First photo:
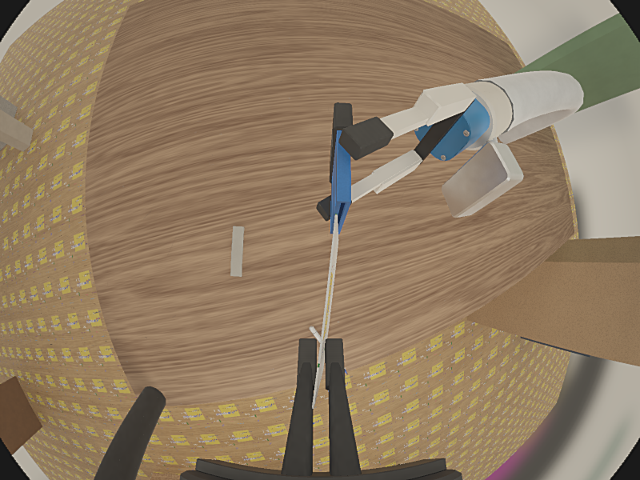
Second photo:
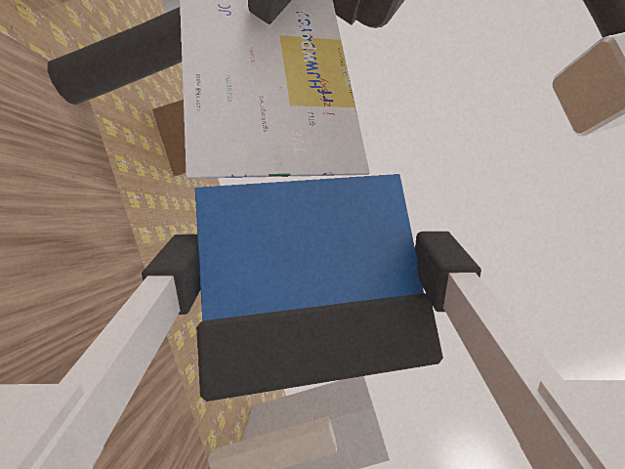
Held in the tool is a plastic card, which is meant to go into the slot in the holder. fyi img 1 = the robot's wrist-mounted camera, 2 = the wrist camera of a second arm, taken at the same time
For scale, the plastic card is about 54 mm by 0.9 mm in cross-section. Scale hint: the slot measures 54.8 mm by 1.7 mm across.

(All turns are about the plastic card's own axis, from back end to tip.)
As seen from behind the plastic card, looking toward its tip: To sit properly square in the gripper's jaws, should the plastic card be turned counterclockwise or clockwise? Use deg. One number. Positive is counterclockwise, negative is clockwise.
-5
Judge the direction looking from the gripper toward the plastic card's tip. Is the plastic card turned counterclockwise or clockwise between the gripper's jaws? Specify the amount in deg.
counterclockwise, 5°
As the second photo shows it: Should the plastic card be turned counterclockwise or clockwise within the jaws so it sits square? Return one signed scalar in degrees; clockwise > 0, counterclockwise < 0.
-5
